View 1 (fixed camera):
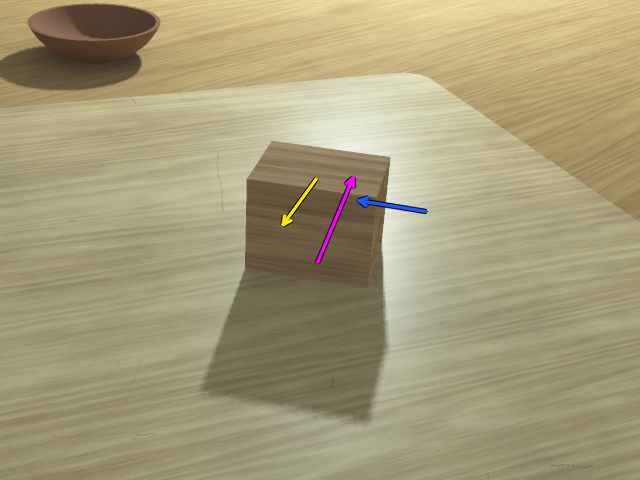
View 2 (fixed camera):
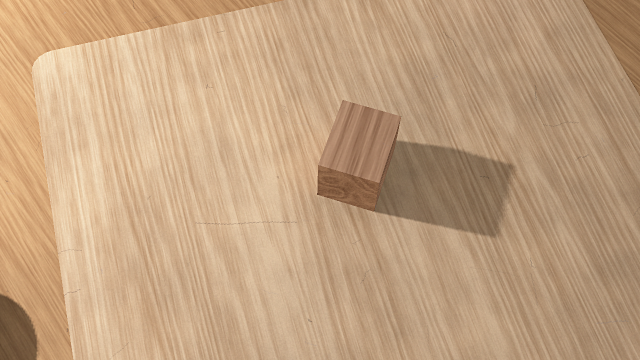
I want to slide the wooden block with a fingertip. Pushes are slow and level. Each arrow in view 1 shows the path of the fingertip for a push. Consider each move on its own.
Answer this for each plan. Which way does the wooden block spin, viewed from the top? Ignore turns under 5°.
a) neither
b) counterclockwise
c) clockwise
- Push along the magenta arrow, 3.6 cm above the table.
b
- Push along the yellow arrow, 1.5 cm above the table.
b
